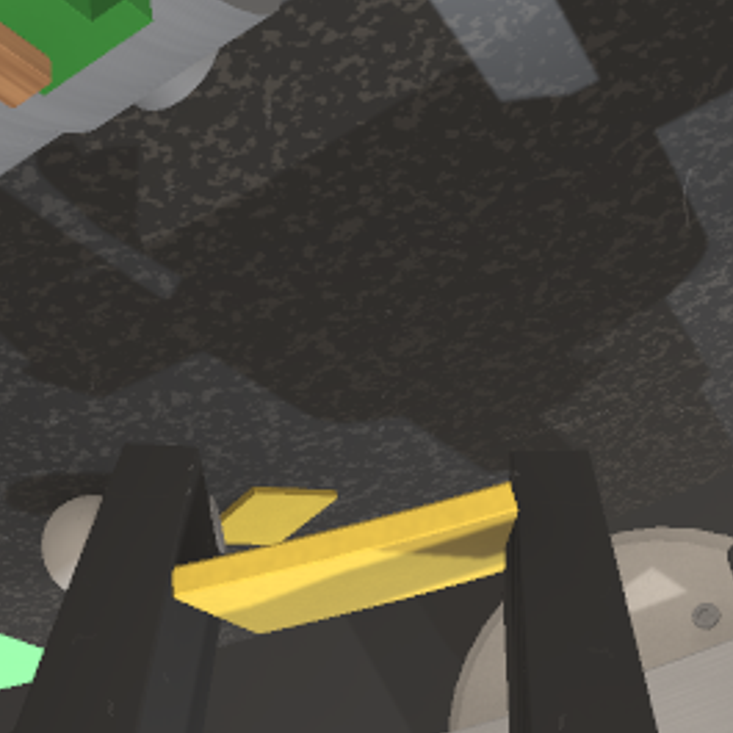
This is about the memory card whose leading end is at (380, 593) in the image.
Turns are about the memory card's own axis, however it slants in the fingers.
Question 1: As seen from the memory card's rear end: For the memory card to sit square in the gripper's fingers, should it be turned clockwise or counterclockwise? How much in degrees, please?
Clockwise, 16°
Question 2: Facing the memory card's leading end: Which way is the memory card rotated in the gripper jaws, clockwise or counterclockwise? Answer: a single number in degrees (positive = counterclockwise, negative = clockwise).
-16
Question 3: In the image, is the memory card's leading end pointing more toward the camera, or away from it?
Away
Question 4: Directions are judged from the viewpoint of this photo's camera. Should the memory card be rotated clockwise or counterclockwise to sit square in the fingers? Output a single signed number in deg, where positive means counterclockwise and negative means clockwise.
-16
